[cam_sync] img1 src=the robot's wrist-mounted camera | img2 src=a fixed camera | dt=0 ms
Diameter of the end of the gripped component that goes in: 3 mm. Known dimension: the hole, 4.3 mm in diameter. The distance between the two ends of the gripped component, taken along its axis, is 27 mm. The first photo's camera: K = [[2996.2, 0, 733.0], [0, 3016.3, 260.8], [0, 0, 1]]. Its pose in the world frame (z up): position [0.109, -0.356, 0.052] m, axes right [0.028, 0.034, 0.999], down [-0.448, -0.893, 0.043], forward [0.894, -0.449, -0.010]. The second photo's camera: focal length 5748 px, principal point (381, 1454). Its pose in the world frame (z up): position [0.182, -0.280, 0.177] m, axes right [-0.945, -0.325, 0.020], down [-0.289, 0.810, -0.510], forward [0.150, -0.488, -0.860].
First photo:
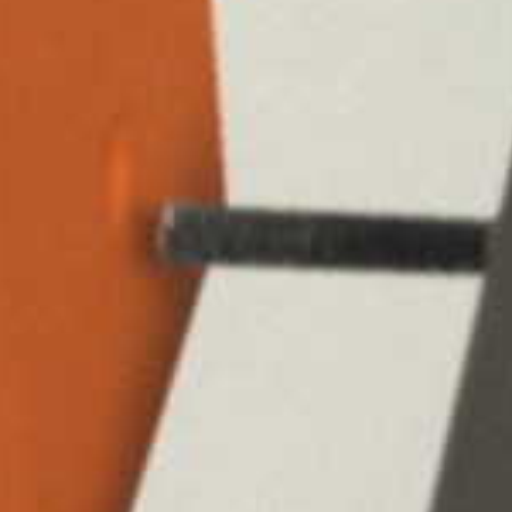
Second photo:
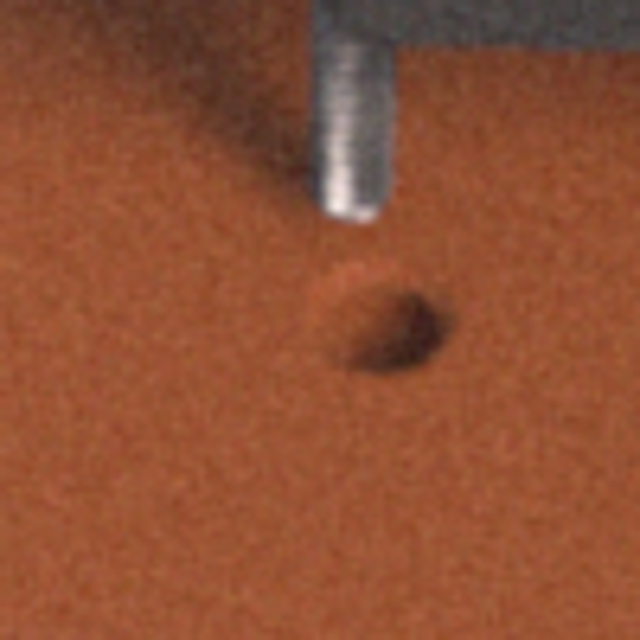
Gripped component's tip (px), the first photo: (163, 233)
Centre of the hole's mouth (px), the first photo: (115, 174)
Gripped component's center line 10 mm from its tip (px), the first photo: (389, 243)
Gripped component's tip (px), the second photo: (350, 191)
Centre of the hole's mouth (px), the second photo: (379, 316)
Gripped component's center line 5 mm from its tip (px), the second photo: (352, 89)
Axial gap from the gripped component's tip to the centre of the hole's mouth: 1.4 mm
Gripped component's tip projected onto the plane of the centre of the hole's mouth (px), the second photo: (350, 218)
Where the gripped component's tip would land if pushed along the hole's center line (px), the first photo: (132, 232)
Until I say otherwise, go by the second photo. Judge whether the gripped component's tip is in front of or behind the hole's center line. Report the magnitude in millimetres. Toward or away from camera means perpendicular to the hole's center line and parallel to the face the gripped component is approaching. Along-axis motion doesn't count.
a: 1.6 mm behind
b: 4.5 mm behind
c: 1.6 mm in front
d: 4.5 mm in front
b
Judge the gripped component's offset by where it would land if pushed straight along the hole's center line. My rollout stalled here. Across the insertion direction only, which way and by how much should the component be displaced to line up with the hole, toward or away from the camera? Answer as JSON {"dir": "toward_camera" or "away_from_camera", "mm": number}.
{"dir": "toward_camera", "mm": 4.5}
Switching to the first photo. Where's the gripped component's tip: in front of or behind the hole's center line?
Behind
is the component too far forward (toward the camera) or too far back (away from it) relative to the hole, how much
too far back, 4.0 mm
